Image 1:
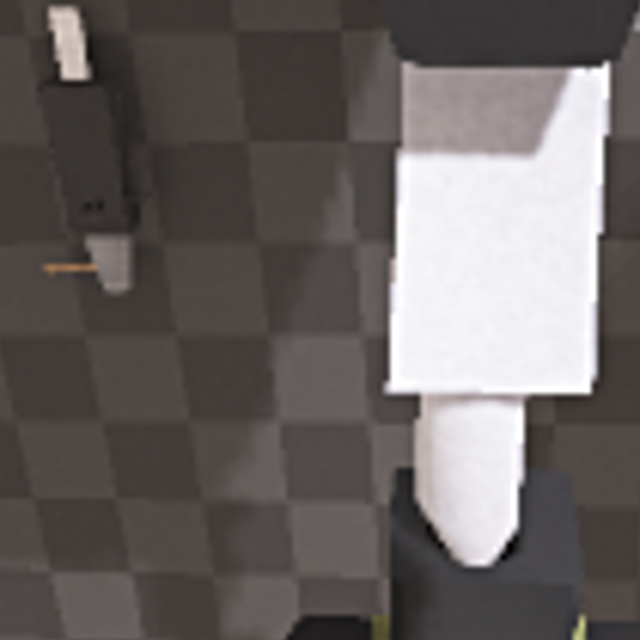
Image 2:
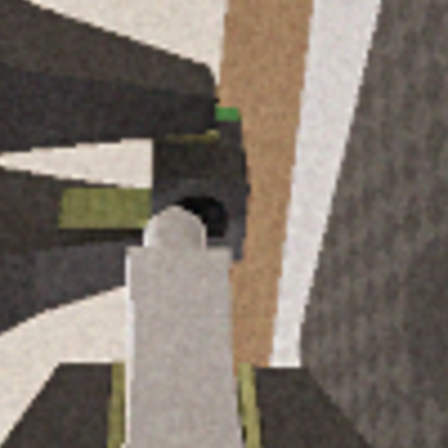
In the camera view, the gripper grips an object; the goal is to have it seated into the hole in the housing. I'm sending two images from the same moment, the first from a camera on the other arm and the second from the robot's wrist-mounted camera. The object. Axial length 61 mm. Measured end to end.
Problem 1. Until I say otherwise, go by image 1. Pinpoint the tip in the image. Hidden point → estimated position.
[476, 549]
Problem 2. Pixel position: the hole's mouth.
[484, 522]
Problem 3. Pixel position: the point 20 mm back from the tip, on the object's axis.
[489, 295]
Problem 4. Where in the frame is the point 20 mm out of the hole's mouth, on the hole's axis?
[497, 272]
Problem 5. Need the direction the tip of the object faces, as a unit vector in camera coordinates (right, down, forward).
[-0.02, 0.75, 0.66]
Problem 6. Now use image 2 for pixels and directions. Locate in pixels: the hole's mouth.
[198, 222]
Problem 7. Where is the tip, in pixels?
[174, 218]
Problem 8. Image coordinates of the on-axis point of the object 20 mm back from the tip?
[177, 302]
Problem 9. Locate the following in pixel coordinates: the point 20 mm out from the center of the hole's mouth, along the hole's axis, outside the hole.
[203, 305]
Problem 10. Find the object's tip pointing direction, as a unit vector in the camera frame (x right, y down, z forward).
[0.01, -0.64, 0.77]
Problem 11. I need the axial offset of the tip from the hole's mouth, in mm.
0.2 mm
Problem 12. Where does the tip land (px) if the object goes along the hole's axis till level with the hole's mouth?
[174, 217]
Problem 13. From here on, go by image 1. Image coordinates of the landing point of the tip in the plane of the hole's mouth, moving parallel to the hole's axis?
[476, 550]
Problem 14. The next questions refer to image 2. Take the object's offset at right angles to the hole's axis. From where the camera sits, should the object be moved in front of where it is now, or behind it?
behind
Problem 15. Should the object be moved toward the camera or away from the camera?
away from the camera
